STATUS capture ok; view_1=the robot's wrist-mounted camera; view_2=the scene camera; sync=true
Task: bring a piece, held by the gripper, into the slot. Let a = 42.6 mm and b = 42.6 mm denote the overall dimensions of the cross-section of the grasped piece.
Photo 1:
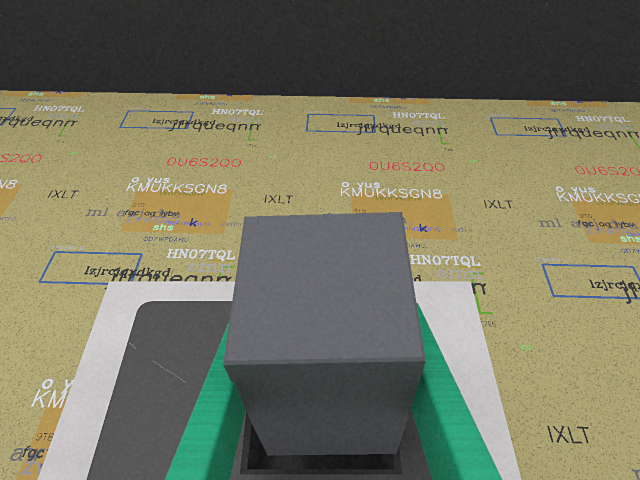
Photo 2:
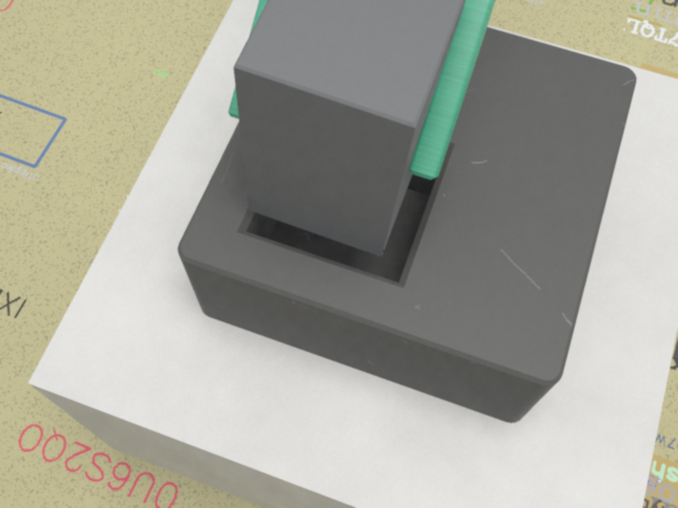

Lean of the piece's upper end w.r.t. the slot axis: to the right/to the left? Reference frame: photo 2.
Right
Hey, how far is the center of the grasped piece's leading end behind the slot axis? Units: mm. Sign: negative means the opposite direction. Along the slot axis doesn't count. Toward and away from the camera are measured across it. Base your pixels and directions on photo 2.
2
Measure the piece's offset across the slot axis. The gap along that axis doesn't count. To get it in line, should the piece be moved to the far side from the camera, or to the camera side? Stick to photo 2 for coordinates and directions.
To the camera side, 2 mm.
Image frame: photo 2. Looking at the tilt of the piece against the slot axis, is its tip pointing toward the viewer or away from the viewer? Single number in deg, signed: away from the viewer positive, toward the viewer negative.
1
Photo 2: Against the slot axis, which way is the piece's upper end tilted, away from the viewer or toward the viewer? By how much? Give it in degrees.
Toward, 1 degree
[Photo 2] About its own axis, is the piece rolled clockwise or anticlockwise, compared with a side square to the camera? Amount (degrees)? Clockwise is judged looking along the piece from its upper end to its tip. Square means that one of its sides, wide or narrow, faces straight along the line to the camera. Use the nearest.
Clockwise, 14 degrees
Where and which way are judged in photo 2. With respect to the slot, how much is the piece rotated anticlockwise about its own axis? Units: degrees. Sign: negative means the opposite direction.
0
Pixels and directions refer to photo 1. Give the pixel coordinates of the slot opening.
(320, 394)
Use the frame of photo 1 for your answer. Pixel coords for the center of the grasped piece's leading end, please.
(330, 391)
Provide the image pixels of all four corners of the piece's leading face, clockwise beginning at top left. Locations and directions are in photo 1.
(277, 341), (383, 338), (394, 452), (270, 453)
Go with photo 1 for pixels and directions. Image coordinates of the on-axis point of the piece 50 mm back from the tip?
(326, 323)
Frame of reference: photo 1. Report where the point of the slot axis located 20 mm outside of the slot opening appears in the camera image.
(320, 371)
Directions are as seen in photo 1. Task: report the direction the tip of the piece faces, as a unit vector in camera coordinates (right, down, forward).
[0.04, 0.64, 0.77]
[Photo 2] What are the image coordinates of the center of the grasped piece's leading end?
(338, 176)
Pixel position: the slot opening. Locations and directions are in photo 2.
(348, 186)
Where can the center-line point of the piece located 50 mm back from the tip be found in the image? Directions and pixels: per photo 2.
(349, 80)
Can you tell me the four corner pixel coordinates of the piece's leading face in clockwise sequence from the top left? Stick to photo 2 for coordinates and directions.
(300, 103), (421, 144), (380, 255), (251, 209)
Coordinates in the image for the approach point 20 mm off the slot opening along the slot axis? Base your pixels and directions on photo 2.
(350, 153)
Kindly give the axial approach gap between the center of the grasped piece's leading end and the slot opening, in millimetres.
4 mm
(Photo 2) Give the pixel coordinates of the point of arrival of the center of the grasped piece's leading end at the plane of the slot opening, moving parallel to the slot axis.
(338, 182)
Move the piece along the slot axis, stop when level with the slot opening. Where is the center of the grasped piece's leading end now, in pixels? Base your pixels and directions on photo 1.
(330, 395)
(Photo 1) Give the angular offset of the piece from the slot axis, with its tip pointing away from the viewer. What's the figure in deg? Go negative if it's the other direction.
0
